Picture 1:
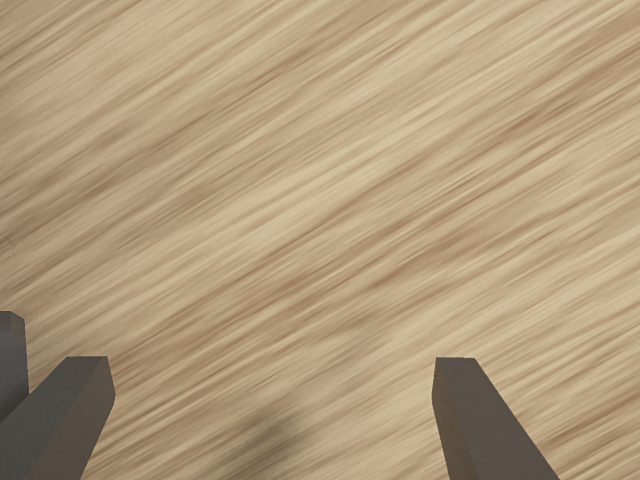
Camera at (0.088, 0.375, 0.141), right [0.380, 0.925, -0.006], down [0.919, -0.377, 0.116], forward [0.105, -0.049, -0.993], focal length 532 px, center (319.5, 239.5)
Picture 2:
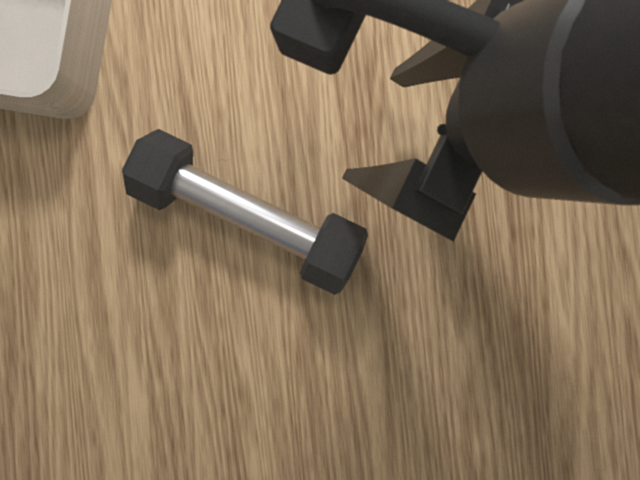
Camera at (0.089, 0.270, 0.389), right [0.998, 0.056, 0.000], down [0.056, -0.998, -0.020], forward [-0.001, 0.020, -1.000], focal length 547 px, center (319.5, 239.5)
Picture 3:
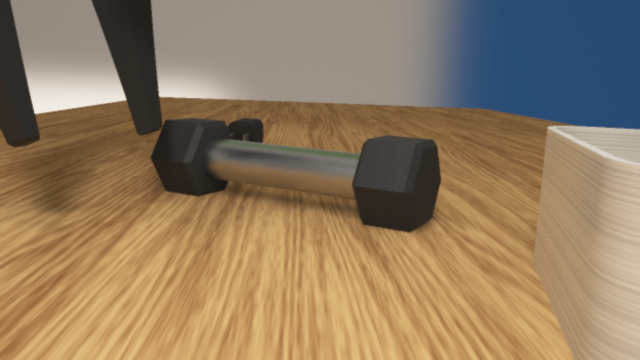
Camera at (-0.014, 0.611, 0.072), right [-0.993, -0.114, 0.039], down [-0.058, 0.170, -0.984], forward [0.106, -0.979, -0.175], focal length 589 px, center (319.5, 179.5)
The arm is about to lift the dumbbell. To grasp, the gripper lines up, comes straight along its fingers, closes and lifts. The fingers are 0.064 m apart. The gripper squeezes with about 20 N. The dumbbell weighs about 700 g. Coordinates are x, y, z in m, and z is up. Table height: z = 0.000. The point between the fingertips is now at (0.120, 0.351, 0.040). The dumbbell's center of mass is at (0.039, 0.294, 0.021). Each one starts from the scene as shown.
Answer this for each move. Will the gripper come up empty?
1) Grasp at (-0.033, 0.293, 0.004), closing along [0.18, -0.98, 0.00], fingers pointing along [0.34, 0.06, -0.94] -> Yes
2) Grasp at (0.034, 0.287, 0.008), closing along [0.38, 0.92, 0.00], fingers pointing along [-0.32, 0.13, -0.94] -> No
